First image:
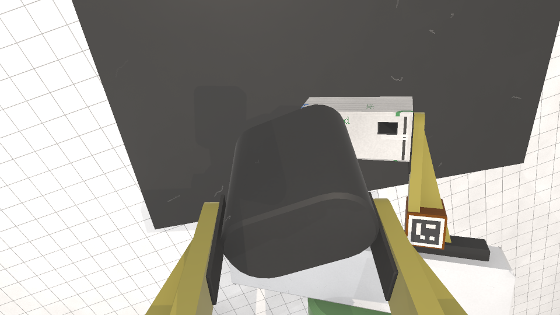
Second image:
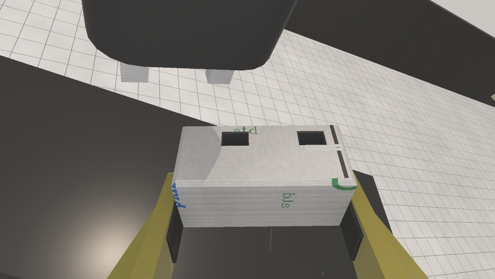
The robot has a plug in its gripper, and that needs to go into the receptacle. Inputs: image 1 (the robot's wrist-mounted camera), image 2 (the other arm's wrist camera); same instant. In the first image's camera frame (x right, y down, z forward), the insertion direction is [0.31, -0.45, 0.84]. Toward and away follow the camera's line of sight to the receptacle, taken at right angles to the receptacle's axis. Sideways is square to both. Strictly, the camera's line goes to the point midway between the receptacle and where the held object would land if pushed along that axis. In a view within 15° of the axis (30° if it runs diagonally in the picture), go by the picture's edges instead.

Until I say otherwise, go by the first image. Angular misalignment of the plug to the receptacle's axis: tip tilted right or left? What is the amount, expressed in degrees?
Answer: 20° left
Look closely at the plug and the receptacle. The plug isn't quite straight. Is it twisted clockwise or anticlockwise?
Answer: anticlockwise
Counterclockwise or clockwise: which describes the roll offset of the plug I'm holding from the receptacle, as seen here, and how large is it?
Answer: Counterclockwise, 16°.
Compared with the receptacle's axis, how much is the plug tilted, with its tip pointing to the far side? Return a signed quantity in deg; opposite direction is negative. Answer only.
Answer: 0
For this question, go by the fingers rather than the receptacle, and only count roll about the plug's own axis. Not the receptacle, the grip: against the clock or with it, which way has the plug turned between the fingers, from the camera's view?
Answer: against
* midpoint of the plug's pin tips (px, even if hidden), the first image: (289, 121)
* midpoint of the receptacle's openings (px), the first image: (360, 127)
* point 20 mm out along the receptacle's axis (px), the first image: (354, 147)
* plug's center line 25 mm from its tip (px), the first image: (292, 158)
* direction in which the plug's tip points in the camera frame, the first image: [-0.02, -0.58, 0.81]
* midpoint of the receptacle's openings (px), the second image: (273, 138)
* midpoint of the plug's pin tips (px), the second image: (177, 78)
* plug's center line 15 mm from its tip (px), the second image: (185, 33)
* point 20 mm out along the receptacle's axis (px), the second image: (278, 80)
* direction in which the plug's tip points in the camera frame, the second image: [-0.31, 0.53, 0.79]
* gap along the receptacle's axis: 15.1 mm
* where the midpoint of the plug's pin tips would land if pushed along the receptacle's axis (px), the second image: (186, 120)
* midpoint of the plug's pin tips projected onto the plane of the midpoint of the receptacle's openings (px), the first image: (299, 109)
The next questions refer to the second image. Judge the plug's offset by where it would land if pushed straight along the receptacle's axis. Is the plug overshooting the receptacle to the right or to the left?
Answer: left
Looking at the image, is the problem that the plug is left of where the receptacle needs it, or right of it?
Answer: It's left of it.
